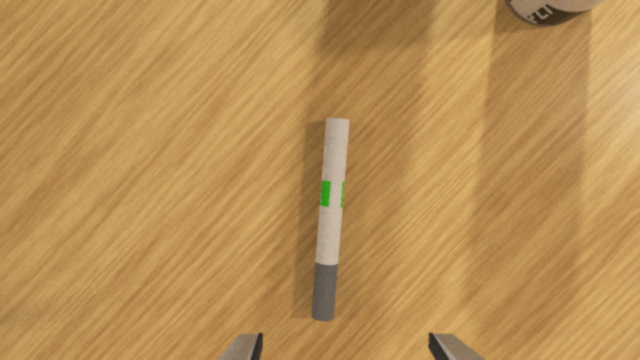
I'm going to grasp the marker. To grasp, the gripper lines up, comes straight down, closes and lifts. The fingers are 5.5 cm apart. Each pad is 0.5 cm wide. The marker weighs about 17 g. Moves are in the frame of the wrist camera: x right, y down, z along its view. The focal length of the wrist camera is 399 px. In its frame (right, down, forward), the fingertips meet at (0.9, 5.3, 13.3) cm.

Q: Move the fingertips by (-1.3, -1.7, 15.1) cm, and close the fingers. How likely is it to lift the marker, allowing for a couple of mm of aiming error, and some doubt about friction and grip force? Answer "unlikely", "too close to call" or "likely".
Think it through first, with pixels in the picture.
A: Open fingertips: (275, 230) and (352, 230)
Their height above the table: 0.5 cm
Way in: clear.
The fingers overlap it by 1.1 cm from their tips.
Width at the pads: 1.6 cm
Once gripped, the pads press on it about 5° from head-on.
Weight: about 17 g
Center of mass: (330, 220), 0.8 cm horizontally from the middle of where it's gripped
The pads can hold that.
Answer: likely
